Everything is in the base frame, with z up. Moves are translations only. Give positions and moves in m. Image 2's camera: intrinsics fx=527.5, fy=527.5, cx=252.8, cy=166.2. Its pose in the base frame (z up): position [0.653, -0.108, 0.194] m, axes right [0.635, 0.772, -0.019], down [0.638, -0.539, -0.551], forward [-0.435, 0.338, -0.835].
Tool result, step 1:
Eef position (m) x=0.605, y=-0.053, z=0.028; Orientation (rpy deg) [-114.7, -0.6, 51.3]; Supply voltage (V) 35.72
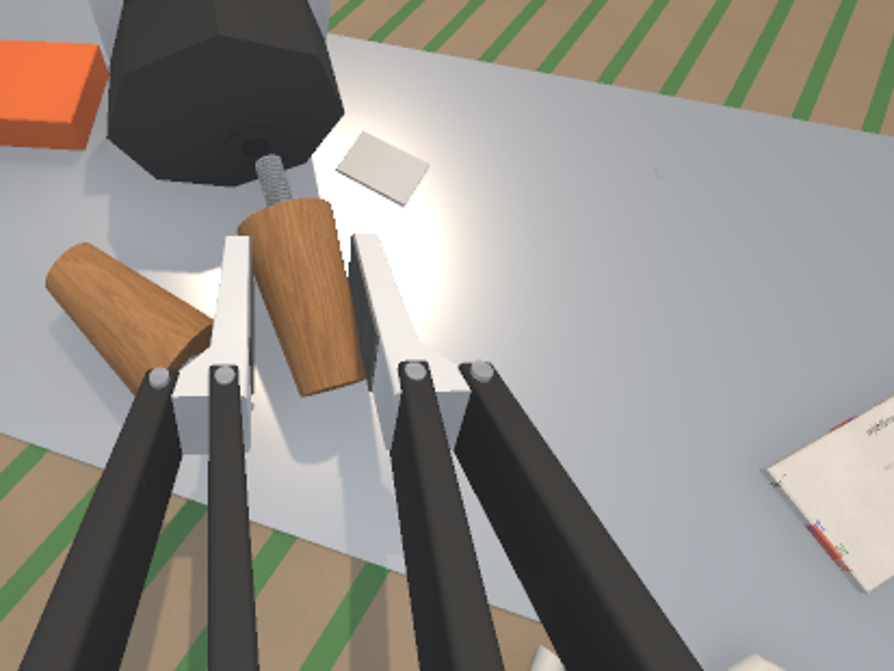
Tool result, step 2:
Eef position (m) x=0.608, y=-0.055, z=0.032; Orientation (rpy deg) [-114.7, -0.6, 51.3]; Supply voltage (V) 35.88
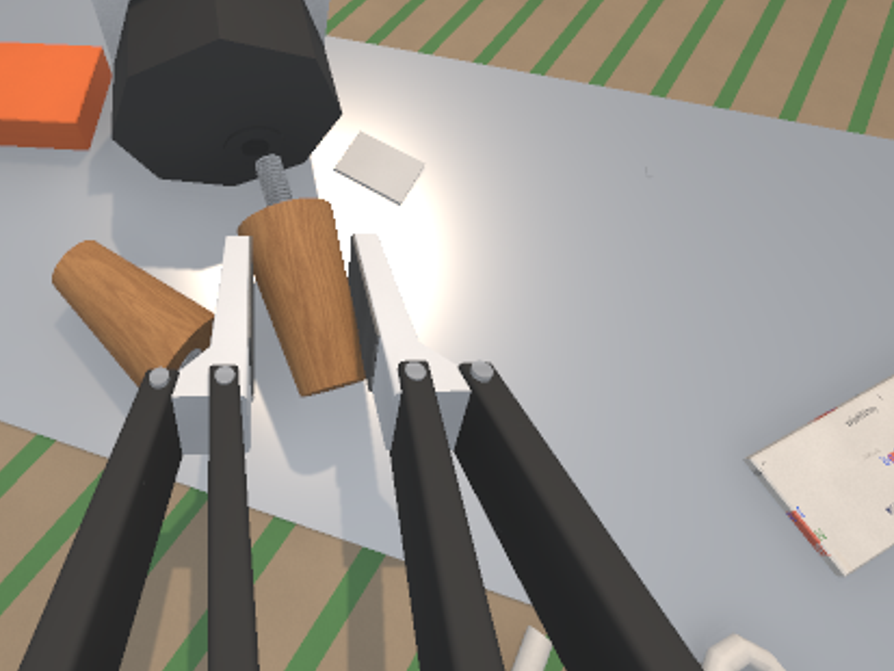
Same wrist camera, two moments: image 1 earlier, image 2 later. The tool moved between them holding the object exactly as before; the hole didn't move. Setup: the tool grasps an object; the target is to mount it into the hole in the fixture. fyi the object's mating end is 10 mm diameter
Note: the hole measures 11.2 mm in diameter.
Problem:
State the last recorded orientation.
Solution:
[-114.7, -0.6, 51.3]
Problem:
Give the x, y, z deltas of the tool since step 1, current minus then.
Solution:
x=0.003, y=-0.002, z=0.004
